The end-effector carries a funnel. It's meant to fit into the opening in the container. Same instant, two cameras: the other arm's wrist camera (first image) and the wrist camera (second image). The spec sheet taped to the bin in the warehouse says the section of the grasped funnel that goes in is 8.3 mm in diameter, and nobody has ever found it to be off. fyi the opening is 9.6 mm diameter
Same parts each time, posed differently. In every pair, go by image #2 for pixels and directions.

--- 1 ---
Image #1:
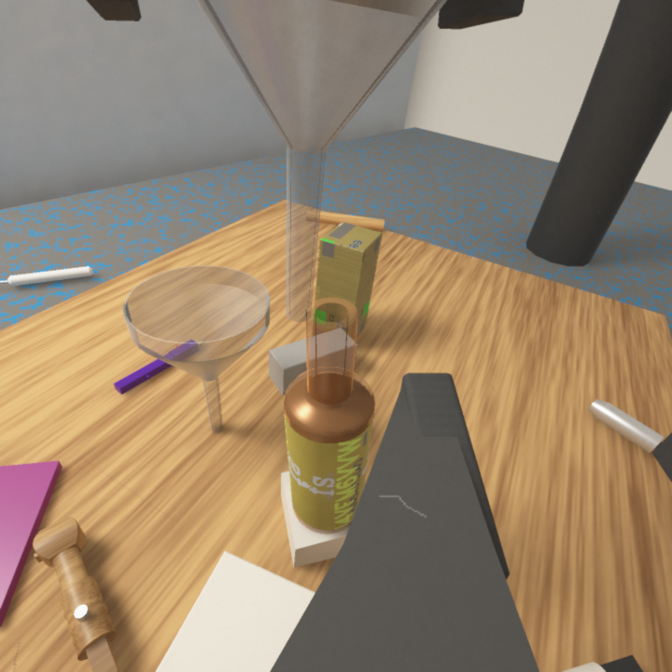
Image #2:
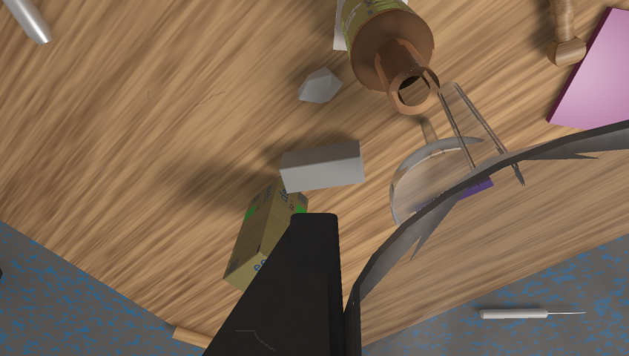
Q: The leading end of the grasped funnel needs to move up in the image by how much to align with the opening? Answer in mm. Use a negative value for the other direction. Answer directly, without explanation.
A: -0.4

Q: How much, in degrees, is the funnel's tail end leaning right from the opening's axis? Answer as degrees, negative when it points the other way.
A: -4
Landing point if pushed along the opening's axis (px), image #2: (447, 90)

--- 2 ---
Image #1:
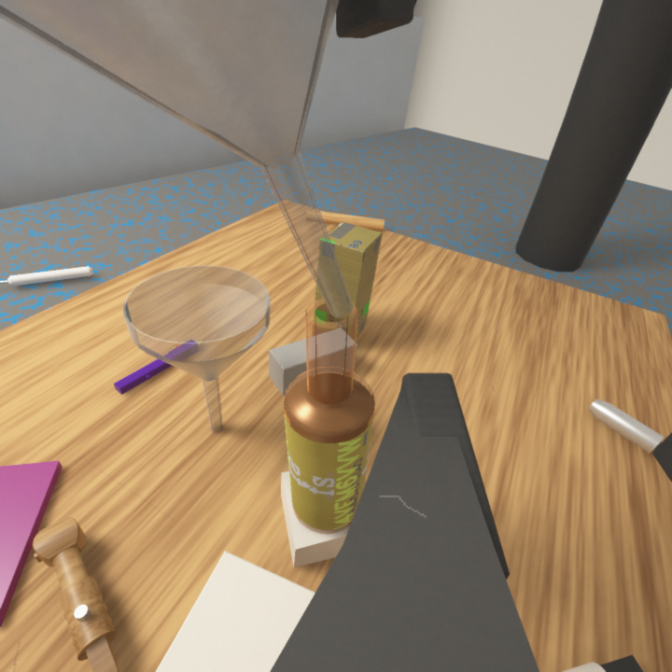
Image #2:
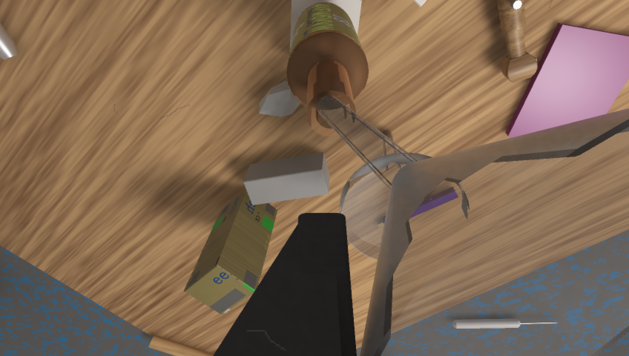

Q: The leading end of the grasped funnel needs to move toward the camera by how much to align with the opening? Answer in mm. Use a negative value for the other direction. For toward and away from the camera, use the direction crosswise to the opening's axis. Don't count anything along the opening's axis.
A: -4.4

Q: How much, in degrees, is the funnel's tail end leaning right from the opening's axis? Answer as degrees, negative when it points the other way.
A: 20
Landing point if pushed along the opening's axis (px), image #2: (327, 101)

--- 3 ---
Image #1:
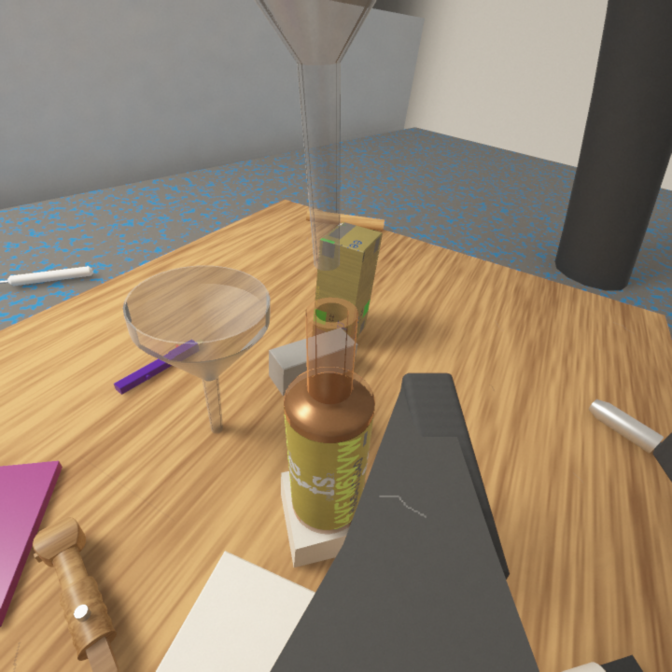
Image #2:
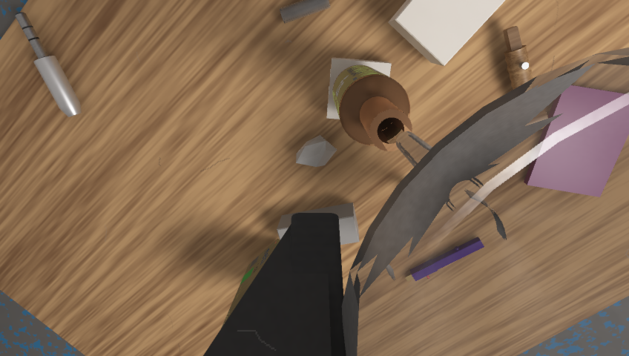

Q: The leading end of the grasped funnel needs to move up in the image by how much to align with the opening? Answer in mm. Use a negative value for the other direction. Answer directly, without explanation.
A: -0.3

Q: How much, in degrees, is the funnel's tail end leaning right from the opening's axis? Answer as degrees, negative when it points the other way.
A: 3
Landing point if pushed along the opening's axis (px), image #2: (396, 129)
